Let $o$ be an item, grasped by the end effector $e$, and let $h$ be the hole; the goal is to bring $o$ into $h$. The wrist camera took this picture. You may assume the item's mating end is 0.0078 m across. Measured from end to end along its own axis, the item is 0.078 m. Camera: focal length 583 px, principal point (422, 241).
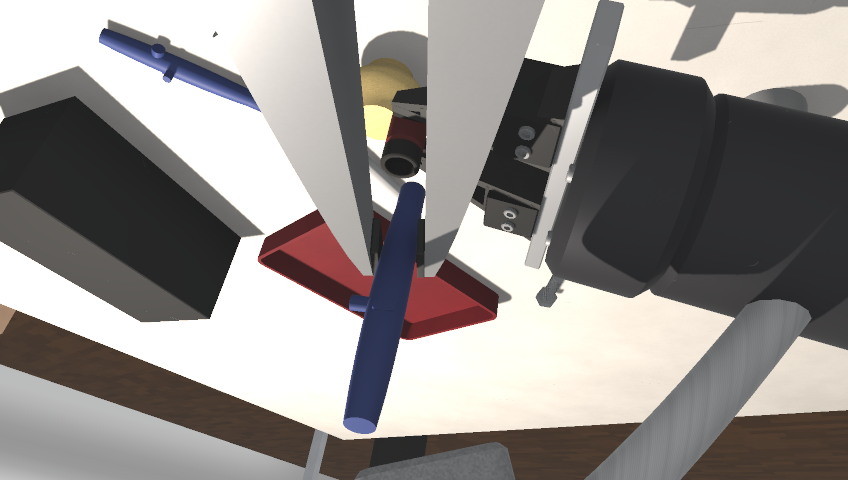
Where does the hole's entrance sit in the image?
(399, 167)
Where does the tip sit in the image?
(413, 190)
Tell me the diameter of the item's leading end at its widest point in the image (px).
26 px
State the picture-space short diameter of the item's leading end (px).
19 px
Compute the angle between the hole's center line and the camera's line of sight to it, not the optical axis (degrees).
54°
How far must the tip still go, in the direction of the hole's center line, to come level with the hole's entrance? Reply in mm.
5.3 mm
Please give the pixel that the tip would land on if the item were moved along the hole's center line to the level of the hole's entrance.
(416, 177)
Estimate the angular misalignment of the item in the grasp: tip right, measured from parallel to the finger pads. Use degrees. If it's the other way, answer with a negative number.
6
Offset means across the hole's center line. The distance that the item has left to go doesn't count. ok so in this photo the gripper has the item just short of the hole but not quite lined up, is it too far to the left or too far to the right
too far to the right
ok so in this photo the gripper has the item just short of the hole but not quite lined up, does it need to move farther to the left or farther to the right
farther to the left
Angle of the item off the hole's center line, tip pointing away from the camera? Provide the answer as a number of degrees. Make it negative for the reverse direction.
15
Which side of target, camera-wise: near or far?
Far.
